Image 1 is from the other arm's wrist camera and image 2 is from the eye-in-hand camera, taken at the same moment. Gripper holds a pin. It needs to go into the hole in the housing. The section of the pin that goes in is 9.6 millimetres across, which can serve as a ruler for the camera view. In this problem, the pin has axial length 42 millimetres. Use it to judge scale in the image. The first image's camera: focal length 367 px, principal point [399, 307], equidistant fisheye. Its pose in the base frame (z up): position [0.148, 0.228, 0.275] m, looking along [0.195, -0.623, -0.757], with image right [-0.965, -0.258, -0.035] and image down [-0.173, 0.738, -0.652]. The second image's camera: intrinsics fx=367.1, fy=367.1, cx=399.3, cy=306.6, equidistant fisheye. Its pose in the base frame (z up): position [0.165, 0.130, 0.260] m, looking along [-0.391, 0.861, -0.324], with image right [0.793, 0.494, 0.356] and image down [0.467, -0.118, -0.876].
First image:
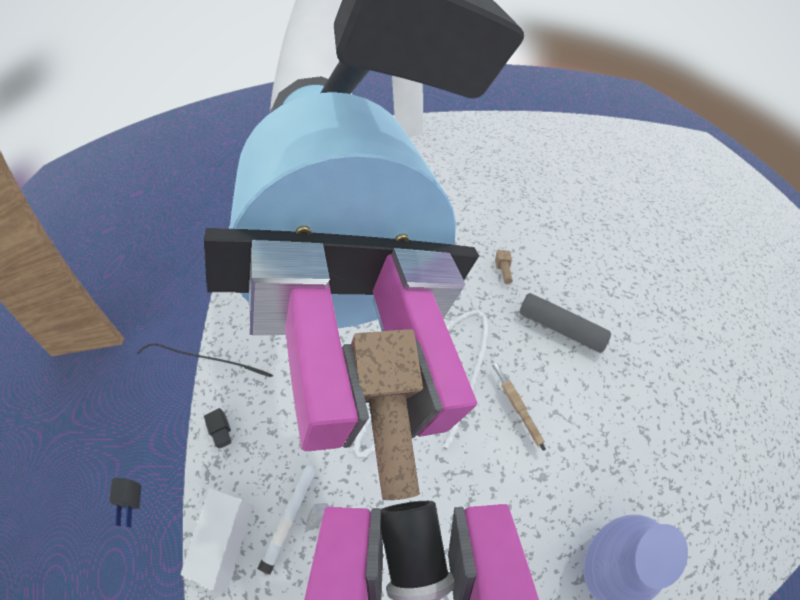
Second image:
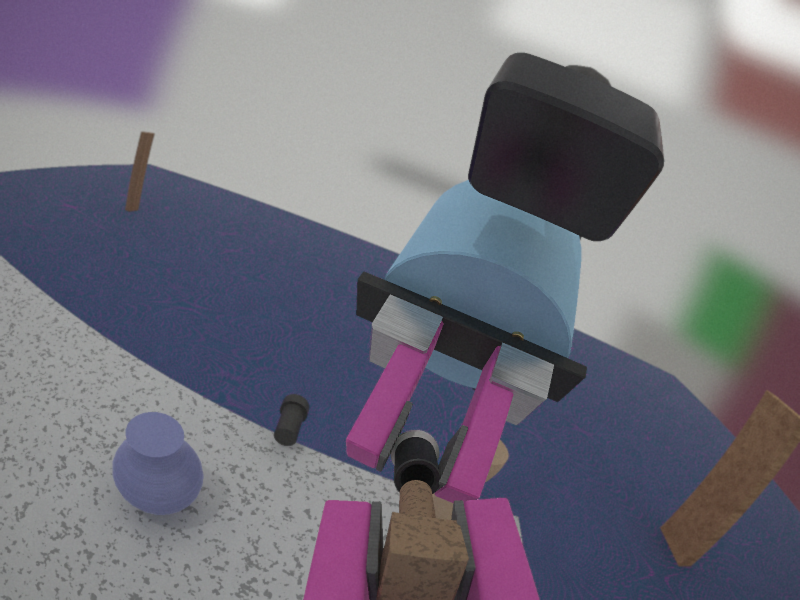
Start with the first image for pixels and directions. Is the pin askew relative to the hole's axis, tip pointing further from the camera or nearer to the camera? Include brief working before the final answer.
If it were straight, the pin would be seen about 82° from end-on
It's seen about 81° from end-on
Its tail end leans 82 - 81 = 1° nearer to the camera, so its tip points further from the camera
Answer: further
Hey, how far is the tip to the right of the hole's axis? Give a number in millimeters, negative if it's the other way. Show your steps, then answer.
Tip at [401, 496], hole at [406, 506]
Gap along the axis ≈ 2.2 mm
Pushed straight in, it lands at [402, 504]
Its miss has a component of 3.7 px to the left
Scale that way ≈ 4.09 px/mm
Offset = 3.7 / 4.09 = 0.9 mm
Answer: -0.9
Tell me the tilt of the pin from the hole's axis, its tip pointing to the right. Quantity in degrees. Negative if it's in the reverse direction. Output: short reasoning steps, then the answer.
Tip at [401, 496]
30 mm back along its center line: [384, 381]
If it were straight, that would be at [382, 382]
The difference has a component of 2.8 px to the right
At about 3.85 px/mm, that's 2.8 / 3.85 = 0.7 mm
Its tail end leans asin(0.7 / 30) = 1° that way, so its tip points to the left
Answer: -1
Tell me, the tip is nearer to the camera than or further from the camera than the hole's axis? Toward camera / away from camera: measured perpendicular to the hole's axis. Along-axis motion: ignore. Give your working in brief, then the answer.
The first image: tip at [401, 496], hole at [406, 506]
The second image: tip at [415, 494], hole at [417, 480]
Let g be the gap along the axis, d the offset away from the first image's camera, and s the offset to the right in the first image
s ≈ -0.9 mm
In the first image it looks 2.7 mm out along the axis: 0.99 g + 0.16 d = 2.7
In the second image it looks 4.2 mm out along the axis: 0.46 g + 0.79 d - 0.42 s = 4.2
Solving: g = 2.1 mm, d = 3.6 mm
Answer: further
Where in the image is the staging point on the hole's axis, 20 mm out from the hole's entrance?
[392, 427]
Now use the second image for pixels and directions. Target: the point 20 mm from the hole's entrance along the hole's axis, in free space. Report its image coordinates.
[420, 515]
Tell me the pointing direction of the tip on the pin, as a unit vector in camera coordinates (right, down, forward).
[0.01, 0.04, 1.00]
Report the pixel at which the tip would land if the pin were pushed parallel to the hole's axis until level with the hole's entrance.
[415, 490]
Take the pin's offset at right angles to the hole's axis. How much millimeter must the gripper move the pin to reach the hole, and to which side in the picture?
0.9 mm to the right
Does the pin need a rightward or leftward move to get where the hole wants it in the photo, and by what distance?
Rightward, 0.9 mm
